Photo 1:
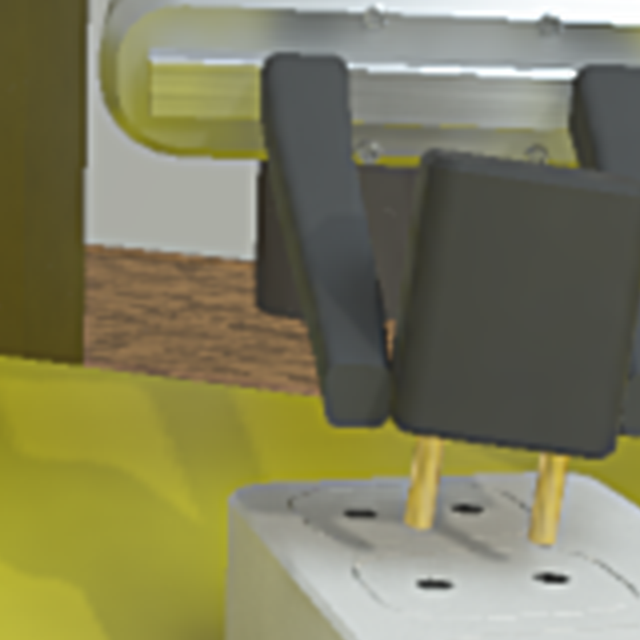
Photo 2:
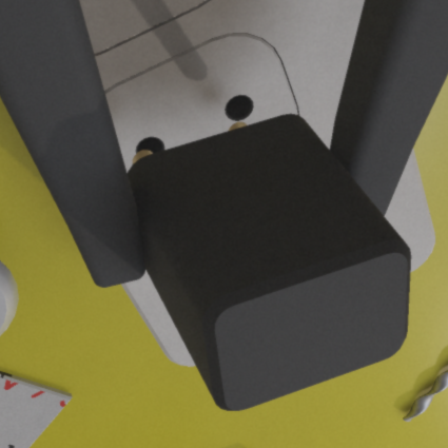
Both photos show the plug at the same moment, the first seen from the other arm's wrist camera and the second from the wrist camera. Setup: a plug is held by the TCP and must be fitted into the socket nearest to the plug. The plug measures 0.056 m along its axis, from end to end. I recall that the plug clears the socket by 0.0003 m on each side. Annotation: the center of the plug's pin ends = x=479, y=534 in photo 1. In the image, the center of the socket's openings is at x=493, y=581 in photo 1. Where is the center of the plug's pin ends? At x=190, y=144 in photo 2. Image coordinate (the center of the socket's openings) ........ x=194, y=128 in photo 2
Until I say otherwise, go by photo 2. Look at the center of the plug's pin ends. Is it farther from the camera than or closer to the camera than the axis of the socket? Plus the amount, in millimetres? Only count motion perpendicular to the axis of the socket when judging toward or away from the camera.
closer, 2.1 mm
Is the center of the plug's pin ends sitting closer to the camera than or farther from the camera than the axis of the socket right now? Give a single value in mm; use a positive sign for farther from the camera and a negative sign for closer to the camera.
-2.1
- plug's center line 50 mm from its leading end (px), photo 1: x=531, y=209
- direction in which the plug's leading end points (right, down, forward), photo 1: [-0.14, 0.98, 0.14]
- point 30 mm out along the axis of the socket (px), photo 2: x=235, y=224
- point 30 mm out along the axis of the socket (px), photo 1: x=503, y=388
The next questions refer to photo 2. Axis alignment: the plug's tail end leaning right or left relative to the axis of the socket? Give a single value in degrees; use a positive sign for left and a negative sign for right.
-6
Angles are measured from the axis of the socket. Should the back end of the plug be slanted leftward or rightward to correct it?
It should be slanted leftward.
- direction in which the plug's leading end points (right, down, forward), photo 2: [-0.37, -0.66, 0.65]
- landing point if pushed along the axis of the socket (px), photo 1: x=477, y=578
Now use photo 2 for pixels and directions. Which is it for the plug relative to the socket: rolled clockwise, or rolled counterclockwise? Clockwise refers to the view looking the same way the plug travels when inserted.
clockwise
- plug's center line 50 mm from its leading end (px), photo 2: x=297, y=308
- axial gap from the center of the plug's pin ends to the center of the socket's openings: 6.8 mm
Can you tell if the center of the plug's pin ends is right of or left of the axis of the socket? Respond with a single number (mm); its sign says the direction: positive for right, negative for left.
-1.9
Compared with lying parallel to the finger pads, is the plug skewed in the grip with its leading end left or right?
left
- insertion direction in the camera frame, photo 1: [-0.04, 0.98, 0.18]
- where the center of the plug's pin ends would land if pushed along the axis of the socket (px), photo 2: x=181, y=124
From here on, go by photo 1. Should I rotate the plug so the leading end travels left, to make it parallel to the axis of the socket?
no
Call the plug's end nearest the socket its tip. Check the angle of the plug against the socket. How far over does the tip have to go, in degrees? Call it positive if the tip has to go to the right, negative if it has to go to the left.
+6°
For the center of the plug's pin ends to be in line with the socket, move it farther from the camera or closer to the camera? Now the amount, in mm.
closer, 1.3 mm
